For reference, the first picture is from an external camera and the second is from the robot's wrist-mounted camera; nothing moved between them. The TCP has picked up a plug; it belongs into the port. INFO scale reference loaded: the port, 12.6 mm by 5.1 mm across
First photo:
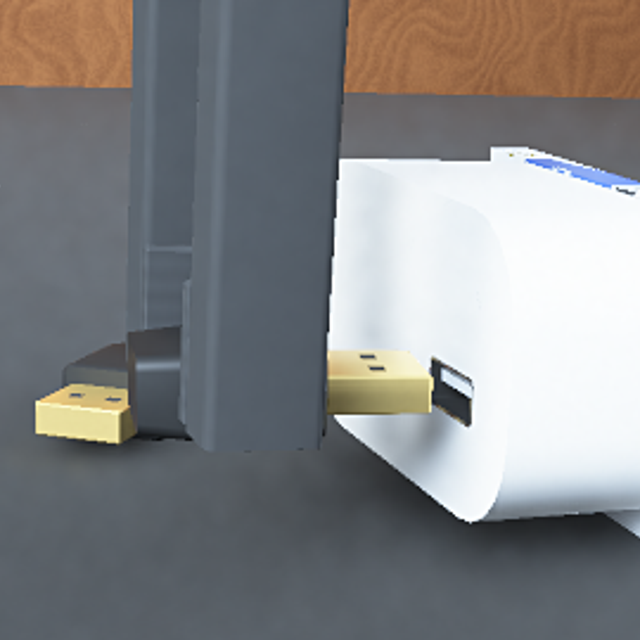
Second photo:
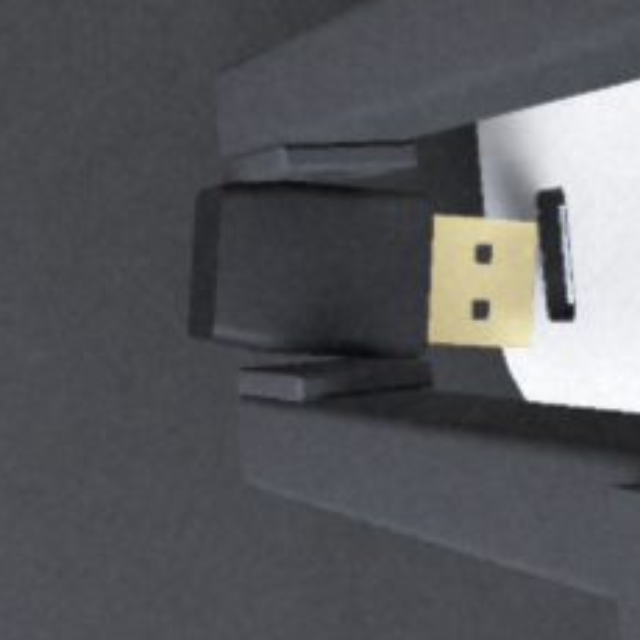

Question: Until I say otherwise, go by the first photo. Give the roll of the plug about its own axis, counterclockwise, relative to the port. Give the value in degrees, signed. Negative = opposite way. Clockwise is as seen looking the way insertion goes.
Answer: -1
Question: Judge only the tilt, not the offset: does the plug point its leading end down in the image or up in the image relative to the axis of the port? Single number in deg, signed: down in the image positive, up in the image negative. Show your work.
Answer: Leading end at (420, 381)
30 mm back along its center line: (152, 382)
If it were straight, that would be at (159, 391)
The difference has a component of 9.8 px up in the image
At about 9.26 px/mm, that's 9.8 / 9.26 = 1.1 mm
Its tail end leans asin(1.1 / 30) = 2° that way, so its leading end points down in the image
Final answer: 2
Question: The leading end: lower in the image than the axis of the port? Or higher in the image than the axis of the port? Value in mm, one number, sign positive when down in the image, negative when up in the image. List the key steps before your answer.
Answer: Leading end at (420, 381), port at (450, 391)
Gap along the axis ≈ 5.0 mm
Pushed straight in, it lands at (460, 379)
Its miss has a component of 11.1 px up in the image
Scale that way ≈ 8.56 px/mm
Offset = 11.1 / 8.56 = 1.3 mm
Final answer: -1.3
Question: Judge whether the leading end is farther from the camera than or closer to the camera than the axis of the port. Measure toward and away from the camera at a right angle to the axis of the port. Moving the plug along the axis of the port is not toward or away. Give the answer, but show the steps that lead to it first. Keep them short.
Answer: The first photo: leading end at (420, 381), port at (450, 391)
The second photo: leading end at (524, 286), port at (556, 255)
Let g be the gap along the axis, d the offset away from the first photo's camera, and s the offset downward in the first photo
s ≈ -1.3 mm
In the first photo it looks 3.4 mm out along the axis: 0.93 g + 0.38 d = 3.4
In the second photo it looks 2.7 mm across the axis (down is positive): -0.96 d + 0.26 s = 2.7
Solving: g = 4.9 mm, d = -3.2 mm
Final answer: Closer
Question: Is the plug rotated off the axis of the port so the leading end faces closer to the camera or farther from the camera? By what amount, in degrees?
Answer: Closer, 8°
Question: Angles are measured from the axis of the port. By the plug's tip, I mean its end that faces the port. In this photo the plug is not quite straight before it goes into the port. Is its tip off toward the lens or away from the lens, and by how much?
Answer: Toward the lens, 8°
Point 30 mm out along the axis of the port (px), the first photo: (198, 401)
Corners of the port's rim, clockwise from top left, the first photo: (431, 358), (472, 383), (470, 425), (429, 399)
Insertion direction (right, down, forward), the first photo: [0.89, -0.08, 0.45]
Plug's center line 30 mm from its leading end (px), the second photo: (227, 264)
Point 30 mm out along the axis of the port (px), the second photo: (271, 280)
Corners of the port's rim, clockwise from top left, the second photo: (537, 194), (563, 190), (575, 318), (549, 318)
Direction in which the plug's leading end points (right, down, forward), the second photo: [0.94, 0.07, 0.34]
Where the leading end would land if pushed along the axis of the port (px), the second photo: (569, 281)
